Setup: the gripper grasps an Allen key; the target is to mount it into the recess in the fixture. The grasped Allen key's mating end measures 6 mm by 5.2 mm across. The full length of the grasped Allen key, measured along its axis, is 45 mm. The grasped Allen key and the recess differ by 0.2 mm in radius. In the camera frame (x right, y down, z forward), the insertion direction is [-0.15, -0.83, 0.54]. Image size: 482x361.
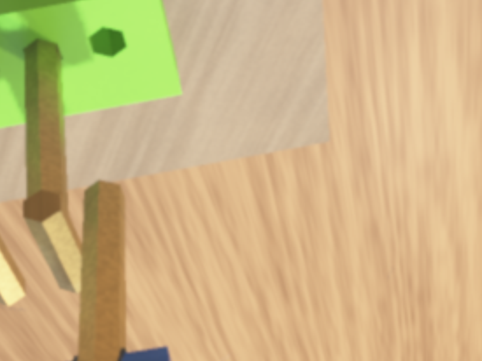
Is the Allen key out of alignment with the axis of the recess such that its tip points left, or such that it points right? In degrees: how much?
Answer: 4 degrees right
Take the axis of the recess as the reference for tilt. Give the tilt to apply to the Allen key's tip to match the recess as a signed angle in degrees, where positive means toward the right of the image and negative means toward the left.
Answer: -4°
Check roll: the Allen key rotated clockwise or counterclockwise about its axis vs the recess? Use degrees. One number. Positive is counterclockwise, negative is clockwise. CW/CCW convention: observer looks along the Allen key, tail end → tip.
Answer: 2
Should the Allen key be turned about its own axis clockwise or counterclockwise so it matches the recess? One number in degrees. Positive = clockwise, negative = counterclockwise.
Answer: 2
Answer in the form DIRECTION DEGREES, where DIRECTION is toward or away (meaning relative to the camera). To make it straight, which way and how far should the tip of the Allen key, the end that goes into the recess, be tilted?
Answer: toward 4
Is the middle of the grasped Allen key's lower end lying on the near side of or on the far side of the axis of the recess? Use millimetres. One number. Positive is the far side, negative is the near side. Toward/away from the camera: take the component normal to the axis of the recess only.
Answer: 0.5
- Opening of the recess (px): (107, 42)
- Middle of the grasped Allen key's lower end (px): (105, 192)
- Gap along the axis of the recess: 31.6 mm
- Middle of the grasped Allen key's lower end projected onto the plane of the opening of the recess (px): (93, 45)
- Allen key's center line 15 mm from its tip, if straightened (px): (111, 277)
